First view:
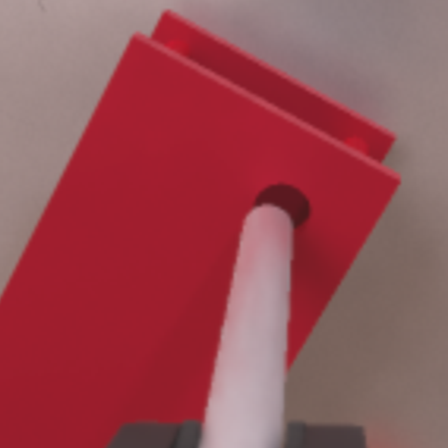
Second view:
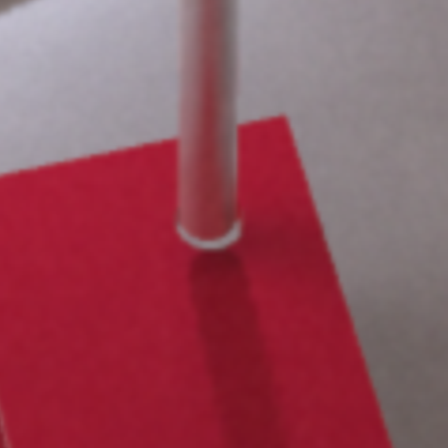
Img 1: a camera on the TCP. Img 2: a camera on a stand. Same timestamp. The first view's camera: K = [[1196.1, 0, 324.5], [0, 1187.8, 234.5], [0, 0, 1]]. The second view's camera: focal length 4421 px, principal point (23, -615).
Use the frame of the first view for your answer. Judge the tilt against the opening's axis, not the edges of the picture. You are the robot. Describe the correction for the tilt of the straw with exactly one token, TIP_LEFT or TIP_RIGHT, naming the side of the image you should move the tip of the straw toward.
TIP_RIGHT

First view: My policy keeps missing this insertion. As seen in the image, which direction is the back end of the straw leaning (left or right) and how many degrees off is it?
Right, 2 degrees

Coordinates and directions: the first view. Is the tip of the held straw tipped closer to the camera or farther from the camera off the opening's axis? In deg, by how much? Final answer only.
Farther, 2°

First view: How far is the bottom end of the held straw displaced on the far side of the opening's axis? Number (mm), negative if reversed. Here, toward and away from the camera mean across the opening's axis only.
2

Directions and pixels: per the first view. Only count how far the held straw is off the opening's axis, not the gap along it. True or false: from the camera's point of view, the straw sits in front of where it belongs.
False

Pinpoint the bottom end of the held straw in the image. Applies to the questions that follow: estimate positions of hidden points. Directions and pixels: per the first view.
(268, 228)

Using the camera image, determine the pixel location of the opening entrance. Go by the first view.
(281, 211)

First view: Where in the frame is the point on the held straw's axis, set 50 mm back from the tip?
(253, 346)

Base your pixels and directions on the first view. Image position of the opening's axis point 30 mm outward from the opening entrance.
(267, 274)

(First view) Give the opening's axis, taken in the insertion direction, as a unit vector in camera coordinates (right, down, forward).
[0.03, -0.30, 0.95]

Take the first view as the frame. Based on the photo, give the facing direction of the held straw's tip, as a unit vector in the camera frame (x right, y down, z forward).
[-0.01, -0.28, 0.96]

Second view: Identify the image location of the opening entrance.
(210, 218)

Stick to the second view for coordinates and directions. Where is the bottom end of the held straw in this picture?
(207, 216)

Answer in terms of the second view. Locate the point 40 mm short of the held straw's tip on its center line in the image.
(208, 25)

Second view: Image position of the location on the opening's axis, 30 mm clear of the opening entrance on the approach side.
(207, 87)

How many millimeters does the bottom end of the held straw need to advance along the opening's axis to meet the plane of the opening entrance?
4 mm

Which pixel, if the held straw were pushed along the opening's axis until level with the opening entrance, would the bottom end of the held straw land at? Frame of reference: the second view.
(208, 234)

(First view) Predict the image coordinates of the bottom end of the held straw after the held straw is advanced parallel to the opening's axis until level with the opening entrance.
(270, 221)
